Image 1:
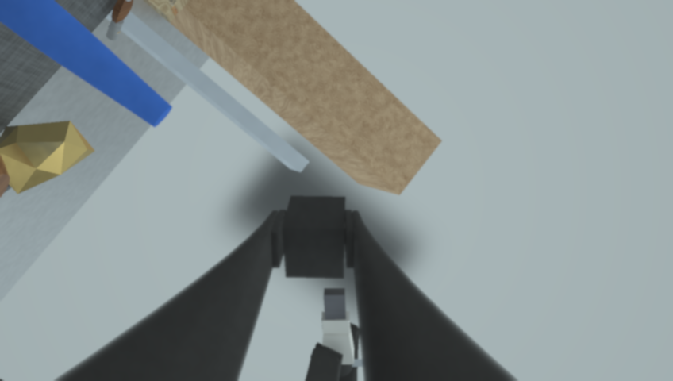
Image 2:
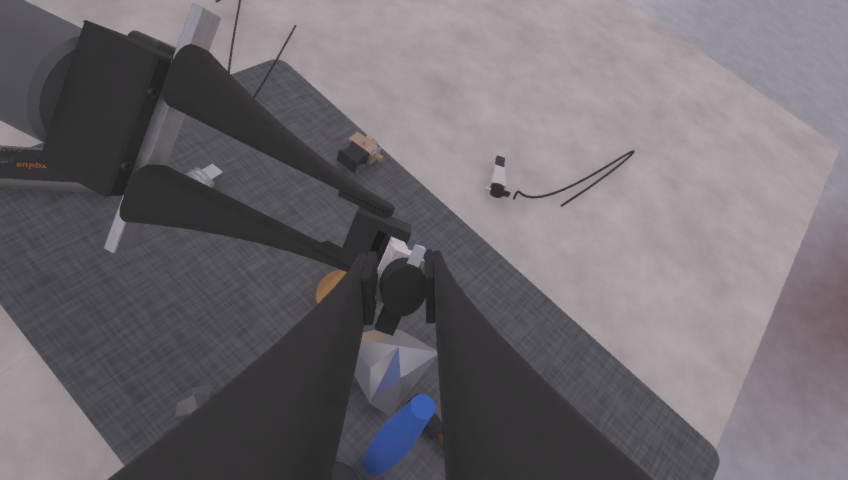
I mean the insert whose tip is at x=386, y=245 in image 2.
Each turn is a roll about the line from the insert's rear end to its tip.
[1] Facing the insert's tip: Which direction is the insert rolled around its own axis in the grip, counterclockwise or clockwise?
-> Counterclockwise

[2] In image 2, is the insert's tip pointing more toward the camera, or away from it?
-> Away
